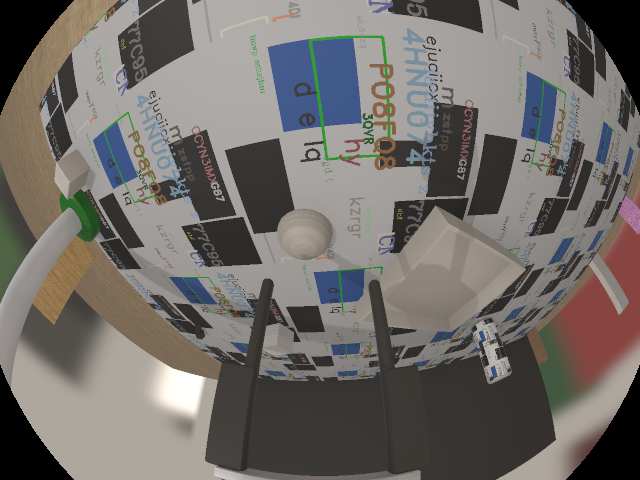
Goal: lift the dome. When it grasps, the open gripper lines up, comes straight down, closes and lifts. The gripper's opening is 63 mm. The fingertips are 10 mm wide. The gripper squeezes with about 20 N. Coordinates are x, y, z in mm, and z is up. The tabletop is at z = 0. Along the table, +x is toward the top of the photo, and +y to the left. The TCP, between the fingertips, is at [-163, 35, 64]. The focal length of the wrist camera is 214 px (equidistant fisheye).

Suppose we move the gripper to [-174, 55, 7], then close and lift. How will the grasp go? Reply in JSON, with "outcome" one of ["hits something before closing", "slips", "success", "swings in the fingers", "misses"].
{"outcome": "success"}
